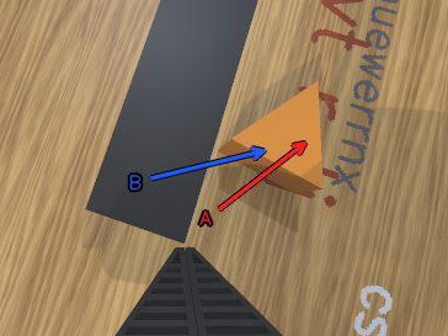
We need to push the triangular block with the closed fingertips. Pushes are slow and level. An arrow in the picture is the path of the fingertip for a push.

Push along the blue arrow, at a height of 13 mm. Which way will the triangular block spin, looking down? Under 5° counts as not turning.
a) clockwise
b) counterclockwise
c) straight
a
